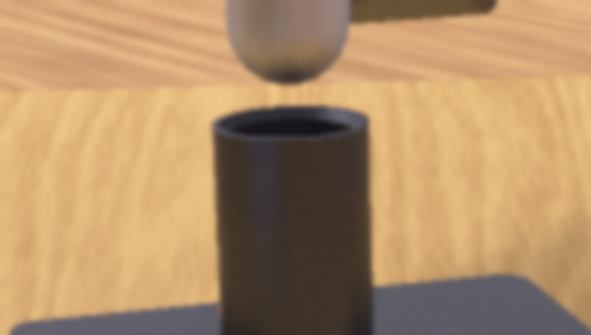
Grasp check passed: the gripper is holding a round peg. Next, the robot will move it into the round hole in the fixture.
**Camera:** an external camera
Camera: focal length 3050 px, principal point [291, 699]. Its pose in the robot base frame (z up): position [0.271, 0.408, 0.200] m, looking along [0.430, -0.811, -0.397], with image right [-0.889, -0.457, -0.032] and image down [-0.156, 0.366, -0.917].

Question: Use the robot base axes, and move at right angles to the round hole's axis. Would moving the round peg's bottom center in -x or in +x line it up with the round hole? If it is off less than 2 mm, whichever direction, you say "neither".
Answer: neither
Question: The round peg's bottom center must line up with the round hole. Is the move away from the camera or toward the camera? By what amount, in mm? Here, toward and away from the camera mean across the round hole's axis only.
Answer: Hard to tell from this view: probably between 6.0 mm toward and 5.0 mm away. I'd look again from closer, or from another side.
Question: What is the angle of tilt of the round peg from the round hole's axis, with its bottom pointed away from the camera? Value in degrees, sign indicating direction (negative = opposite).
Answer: 0.0
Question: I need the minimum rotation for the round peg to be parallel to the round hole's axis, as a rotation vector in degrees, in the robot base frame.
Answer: [0, 0, 0]
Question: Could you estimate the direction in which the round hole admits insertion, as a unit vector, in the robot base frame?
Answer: [0.00, 0.00, -1.00]
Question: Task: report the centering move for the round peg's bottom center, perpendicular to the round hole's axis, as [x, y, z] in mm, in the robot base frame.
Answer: [0.0, 0.1, 0.0]
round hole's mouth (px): [290, 121]
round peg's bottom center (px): [289, 83]
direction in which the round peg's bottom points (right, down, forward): [0.03, 0.92, 0.40]
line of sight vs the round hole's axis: 77.3°
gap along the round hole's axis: 7.6 mm
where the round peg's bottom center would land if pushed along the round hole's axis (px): [291, 121]
